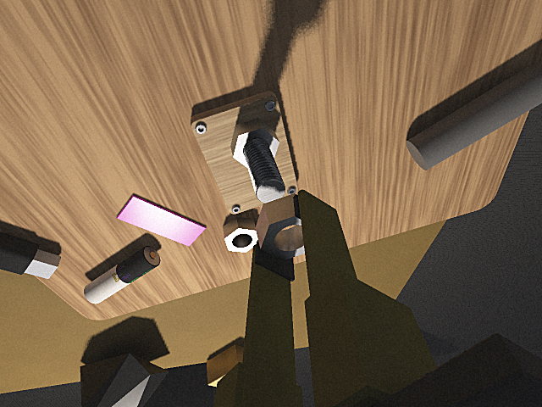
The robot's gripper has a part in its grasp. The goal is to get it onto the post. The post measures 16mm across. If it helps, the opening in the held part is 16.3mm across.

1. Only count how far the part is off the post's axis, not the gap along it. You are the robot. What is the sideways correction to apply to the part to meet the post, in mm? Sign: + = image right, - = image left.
-2 mm
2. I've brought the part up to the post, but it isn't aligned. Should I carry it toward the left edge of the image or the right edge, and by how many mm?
The left edge, 2 mm
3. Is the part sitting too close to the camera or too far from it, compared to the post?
Too far
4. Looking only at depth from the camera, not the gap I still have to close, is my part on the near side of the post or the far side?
It's on the far side.
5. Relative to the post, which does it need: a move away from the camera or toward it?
toward
